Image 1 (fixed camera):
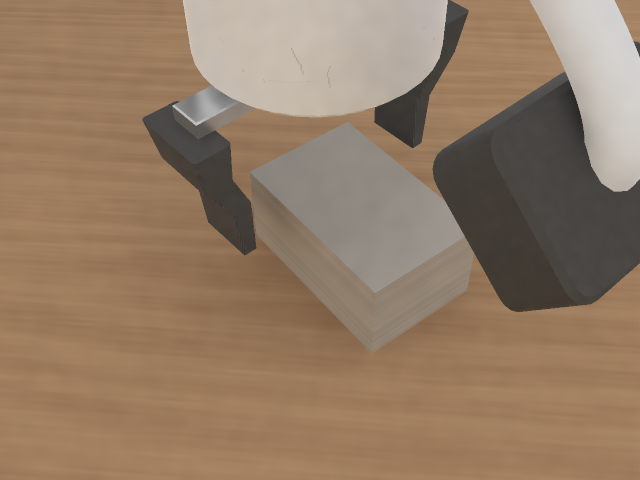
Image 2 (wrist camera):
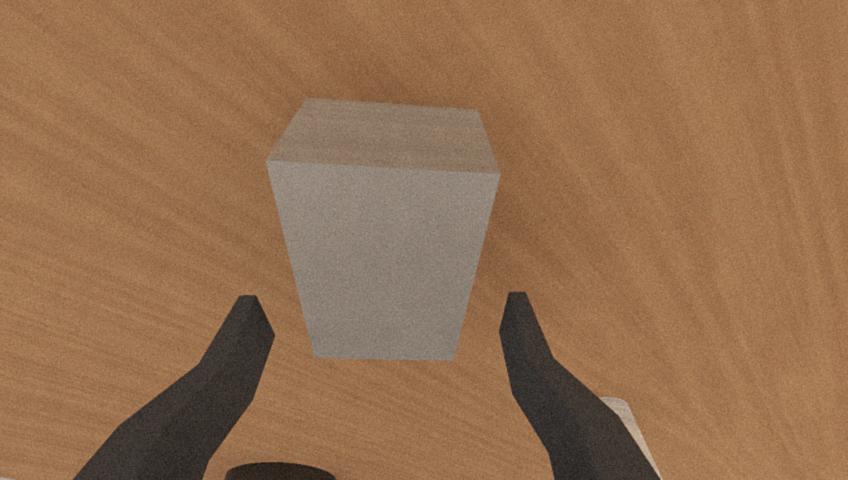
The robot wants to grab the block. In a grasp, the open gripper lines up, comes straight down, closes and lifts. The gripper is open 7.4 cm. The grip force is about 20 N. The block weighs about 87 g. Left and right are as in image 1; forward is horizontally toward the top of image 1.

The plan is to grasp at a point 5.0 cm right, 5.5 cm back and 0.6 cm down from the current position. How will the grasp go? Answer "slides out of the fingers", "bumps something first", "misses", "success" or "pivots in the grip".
misses
